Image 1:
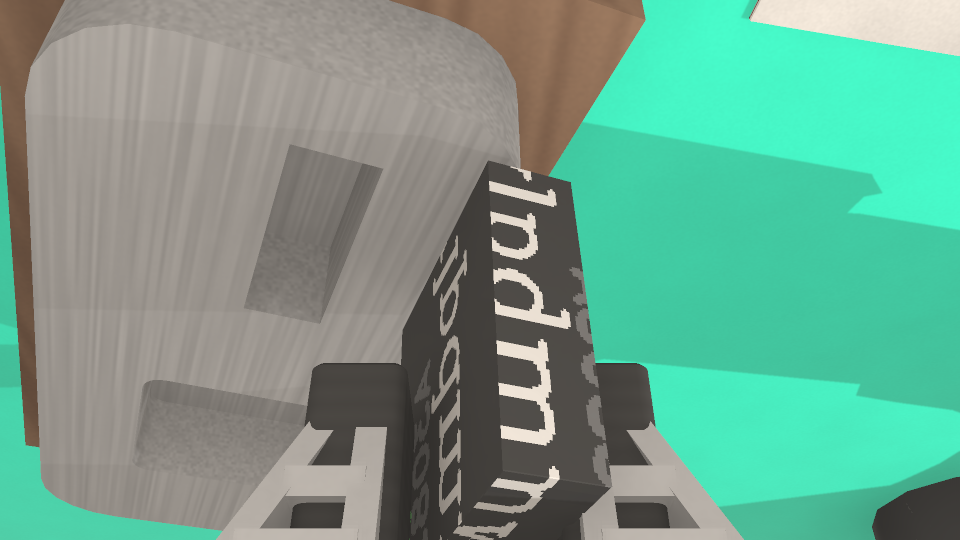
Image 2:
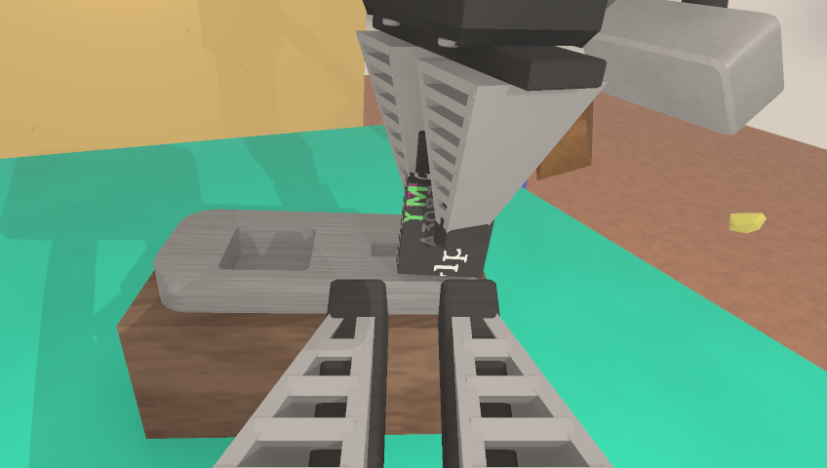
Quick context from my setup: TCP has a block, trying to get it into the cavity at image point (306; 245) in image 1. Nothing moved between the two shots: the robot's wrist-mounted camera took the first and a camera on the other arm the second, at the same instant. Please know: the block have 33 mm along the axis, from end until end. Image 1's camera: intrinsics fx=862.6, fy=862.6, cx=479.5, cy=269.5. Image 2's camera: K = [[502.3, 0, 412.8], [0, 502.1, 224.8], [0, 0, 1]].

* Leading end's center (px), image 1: (478, 262)
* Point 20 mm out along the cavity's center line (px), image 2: (414, 202)
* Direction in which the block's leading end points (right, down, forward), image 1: [-0.03, -0.76, 0.65]
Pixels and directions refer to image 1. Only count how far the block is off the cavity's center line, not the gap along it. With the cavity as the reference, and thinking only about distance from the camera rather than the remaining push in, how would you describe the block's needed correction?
Further from the camera
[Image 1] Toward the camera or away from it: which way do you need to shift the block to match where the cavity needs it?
Away
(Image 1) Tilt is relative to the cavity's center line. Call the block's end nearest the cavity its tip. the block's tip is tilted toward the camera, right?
no
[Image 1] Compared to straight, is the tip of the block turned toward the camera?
No
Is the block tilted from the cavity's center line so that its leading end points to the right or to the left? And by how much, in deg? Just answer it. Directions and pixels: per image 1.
1° left
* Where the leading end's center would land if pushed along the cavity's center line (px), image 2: (437, 277)
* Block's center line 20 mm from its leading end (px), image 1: (483, 421)
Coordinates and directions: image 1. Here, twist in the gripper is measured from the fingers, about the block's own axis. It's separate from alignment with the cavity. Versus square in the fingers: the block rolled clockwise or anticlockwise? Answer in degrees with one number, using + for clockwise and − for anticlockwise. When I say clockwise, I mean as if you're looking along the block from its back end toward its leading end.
20
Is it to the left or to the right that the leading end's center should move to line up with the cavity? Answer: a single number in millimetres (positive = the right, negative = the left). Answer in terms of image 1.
-19.1
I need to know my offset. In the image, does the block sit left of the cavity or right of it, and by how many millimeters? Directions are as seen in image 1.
Right of it, 19.1 mm
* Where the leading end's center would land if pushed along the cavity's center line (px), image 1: (478, 237)
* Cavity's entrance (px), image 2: (410, 250)
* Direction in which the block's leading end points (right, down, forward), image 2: [-0.12, 0.87, 0.48]
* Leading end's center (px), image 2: (438, 268)
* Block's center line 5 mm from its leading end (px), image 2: (440, 256)
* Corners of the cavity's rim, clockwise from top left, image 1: (289, 144), (383, 168), (319, 323), (243, 308)
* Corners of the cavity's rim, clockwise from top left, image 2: (370, 242), (447, 244), (451, 257), (370, 256)
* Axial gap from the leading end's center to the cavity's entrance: 3.6 mm
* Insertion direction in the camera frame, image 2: [-0.07, 0.88, 0.47]
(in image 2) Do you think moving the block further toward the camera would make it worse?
Yes
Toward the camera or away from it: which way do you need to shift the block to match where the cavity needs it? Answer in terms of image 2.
Away
